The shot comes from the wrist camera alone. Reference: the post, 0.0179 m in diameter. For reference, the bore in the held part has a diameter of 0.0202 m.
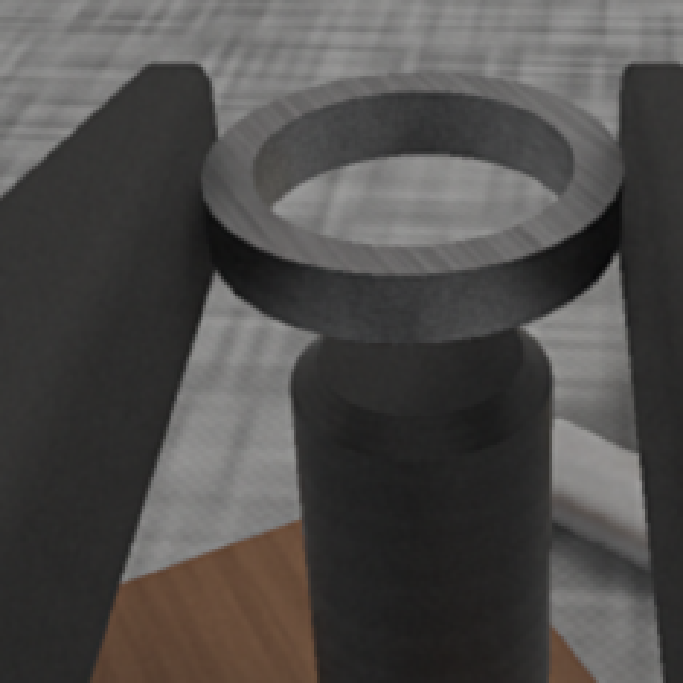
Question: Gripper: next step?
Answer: It's lined up and straight, so slide it straight on.

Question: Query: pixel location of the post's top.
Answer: (420, 352)

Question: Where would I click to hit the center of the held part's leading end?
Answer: (416, 229)

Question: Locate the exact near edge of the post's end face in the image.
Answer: (423, 415)

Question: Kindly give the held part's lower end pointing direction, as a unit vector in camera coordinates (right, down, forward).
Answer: [0.00, 0.86, 0.51]

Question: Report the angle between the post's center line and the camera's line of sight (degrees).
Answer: 55

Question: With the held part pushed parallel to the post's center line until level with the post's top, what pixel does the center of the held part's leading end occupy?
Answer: (421, 353)

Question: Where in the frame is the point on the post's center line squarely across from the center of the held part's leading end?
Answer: (415, 228)
